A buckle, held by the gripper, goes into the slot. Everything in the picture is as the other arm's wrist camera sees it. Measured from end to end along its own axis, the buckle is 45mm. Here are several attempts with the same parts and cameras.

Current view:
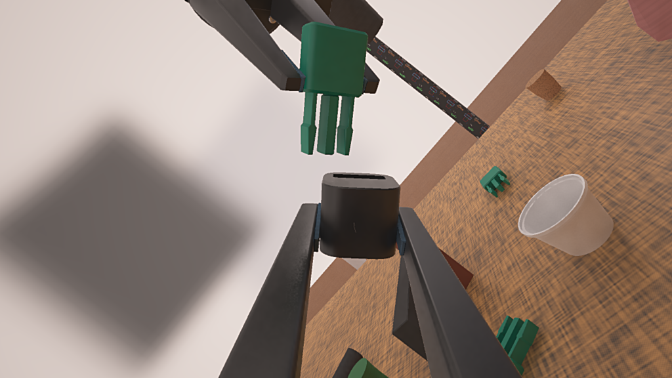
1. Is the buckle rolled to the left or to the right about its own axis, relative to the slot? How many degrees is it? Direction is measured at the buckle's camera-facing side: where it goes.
29° right
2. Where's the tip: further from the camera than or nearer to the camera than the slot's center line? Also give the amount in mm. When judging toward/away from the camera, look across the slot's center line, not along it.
1 mm nearer
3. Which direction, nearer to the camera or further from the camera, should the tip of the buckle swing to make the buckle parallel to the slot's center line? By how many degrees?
1° nearer
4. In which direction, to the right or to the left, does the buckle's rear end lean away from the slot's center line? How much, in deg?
3° right

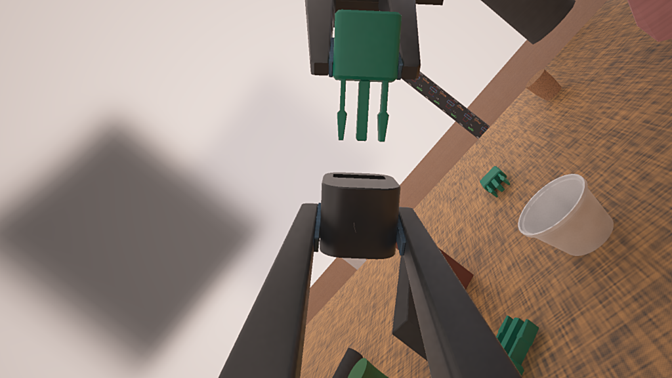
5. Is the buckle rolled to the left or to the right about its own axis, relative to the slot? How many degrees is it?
0°
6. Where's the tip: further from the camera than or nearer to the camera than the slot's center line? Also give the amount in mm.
0 mm
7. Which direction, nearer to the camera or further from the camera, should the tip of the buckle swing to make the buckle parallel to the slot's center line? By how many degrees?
0°
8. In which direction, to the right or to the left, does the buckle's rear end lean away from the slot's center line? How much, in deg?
0°

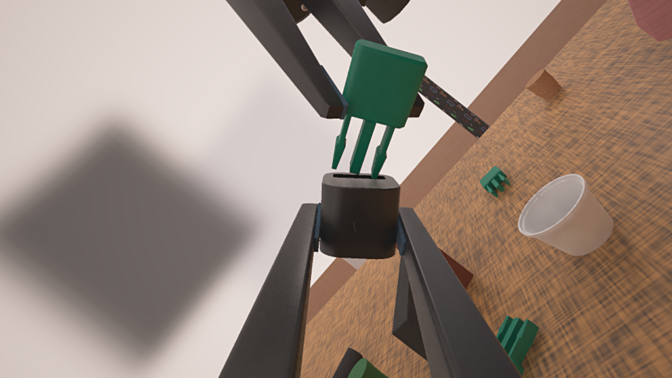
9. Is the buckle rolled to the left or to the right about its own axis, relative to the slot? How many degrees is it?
0°
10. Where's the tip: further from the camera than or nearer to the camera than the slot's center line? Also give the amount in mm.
3 mm nearer
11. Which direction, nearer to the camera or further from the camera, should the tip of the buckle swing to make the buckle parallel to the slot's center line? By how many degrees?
22° nearer
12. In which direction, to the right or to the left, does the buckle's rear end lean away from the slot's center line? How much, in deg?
13° right

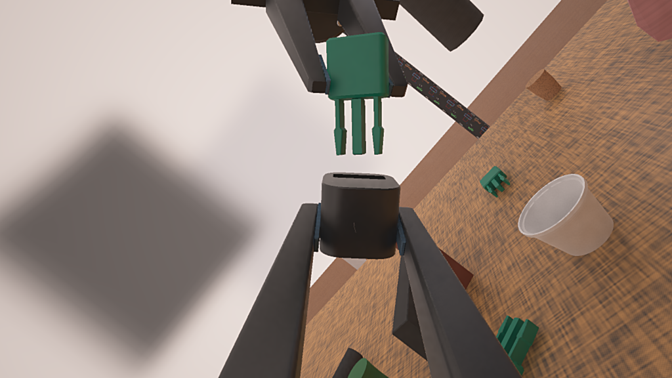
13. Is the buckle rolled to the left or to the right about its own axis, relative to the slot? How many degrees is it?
18° left
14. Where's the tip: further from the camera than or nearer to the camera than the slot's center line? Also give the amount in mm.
6 mm further
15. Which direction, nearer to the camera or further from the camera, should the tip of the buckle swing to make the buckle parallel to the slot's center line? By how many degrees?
4° further
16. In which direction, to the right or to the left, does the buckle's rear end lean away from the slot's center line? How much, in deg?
4° left

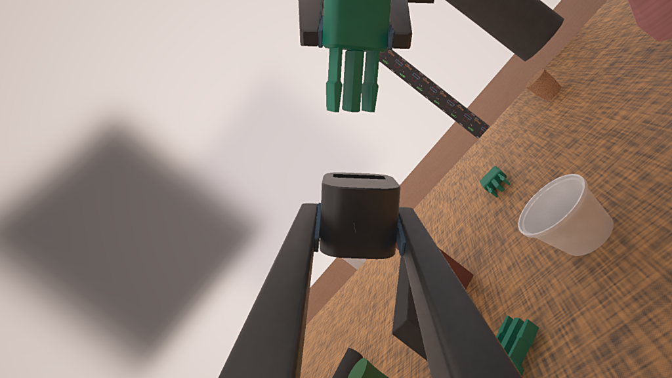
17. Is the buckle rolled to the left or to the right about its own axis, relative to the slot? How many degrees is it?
27° right
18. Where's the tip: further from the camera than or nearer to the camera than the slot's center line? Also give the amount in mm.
2 mm further
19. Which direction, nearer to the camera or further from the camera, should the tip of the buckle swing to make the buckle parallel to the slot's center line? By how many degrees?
5° nearer
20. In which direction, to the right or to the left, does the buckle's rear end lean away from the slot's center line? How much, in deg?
1° right

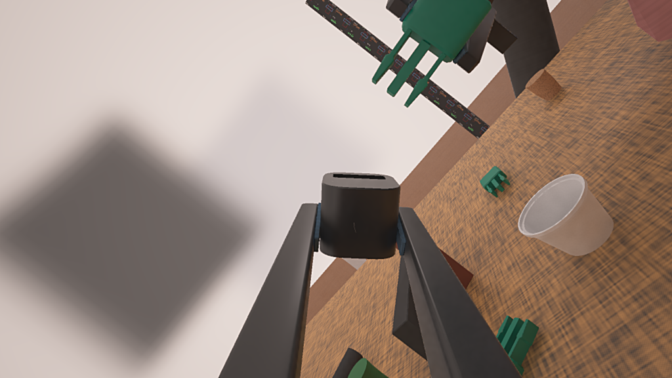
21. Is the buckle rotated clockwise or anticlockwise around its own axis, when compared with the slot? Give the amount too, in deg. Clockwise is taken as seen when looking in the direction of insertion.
7° clockwise
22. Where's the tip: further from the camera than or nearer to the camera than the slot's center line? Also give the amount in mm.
5 mm further
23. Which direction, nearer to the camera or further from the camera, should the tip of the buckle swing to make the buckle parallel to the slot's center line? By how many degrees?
5° further
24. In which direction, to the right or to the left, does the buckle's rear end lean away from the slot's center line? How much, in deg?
33° right

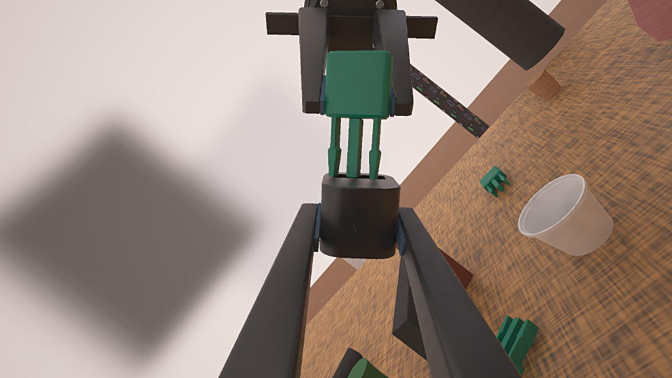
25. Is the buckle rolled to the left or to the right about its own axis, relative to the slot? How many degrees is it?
16° left
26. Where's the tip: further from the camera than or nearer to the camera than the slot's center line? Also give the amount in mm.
5 mm nearer
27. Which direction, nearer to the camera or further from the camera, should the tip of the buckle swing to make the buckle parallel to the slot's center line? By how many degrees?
4° further
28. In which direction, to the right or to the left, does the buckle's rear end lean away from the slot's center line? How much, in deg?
0°

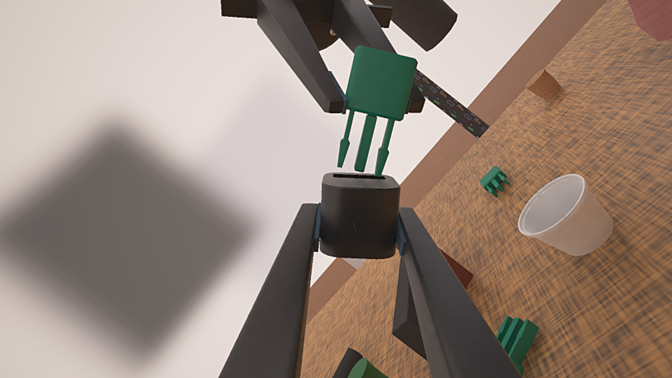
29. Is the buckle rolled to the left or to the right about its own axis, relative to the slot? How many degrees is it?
1° left
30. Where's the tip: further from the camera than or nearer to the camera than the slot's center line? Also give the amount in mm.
2 mm further
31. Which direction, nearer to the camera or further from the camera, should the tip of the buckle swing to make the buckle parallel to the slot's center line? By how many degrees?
1° further
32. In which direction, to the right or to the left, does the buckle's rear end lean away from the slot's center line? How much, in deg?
10° right
